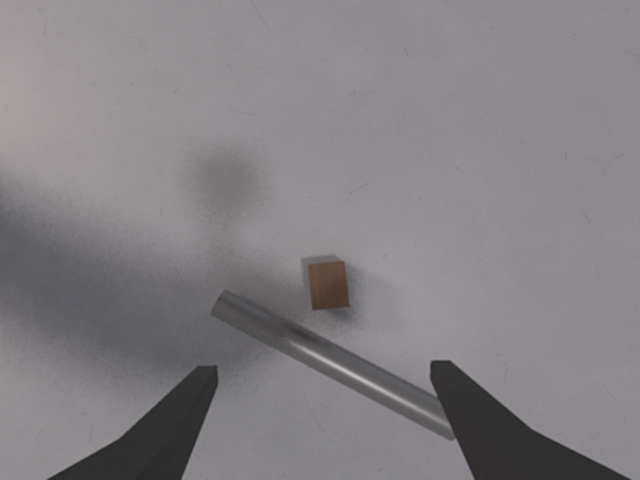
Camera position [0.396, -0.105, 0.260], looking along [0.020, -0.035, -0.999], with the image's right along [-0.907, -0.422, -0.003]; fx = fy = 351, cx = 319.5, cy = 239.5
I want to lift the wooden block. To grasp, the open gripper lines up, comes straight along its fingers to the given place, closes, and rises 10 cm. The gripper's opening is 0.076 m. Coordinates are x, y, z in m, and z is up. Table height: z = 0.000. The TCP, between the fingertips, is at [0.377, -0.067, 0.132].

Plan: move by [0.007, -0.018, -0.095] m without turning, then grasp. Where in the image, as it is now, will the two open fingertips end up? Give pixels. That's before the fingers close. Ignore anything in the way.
[265, 291] and [385, 288]

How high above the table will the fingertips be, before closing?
0.037 m

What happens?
The fingers miss it, and close on air.
